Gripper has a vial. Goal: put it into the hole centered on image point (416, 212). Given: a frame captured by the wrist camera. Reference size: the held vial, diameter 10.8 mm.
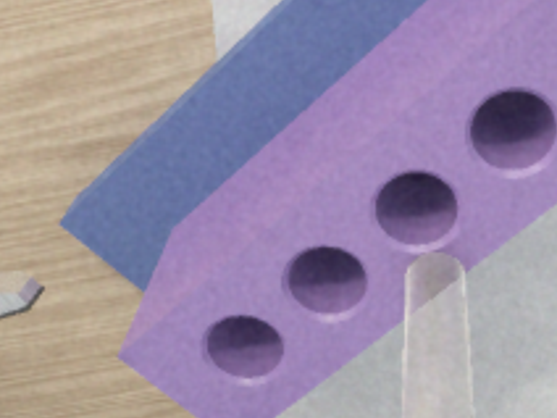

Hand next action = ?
Move the vial 3.5 mm to the left and 12.9 mm toward the viewer. Then push it straight in.
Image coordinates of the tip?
[435, 274]
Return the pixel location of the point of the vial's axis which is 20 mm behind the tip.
[436, 338]
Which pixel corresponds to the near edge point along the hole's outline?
[416, 174]
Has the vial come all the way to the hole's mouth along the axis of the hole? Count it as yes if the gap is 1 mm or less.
Yes
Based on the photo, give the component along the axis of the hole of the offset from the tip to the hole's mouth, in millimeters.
0.1
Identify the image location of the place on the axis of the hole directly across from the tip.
[416, 212]
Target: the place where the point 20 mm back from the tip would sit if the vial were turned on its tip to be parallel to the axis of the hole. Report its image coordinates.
[436, 338]
